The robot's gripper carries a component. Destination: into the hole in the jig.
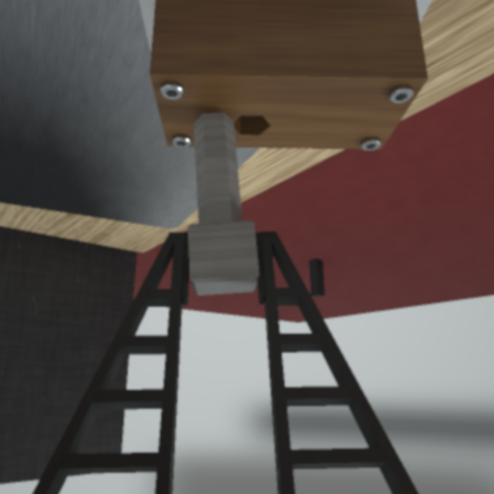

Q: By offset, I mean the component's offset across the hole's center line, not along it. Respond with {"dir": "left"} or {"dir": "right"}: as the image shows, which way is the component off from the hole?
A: {"dir": "left"}
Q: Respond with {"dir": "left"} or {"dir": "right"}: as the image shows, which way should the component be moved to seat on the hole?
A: {"dir": "right"}
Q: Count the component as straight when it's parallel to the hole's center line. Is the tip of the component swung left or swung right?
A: It's swung left.
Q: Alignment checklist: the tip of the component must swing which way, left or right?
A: right
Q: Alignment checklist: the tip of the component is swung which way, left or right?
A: left
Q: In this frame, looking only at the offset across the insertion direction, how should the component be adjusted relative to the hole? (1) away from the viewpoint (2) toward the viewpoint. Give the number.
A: 1
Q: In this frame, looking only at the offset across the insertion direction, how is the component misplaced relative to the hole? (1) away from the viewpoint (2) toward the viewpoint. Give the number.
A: 2
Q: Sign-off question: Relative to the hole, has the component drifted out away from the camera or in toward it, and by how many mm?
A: In toward the camera, 4 mm
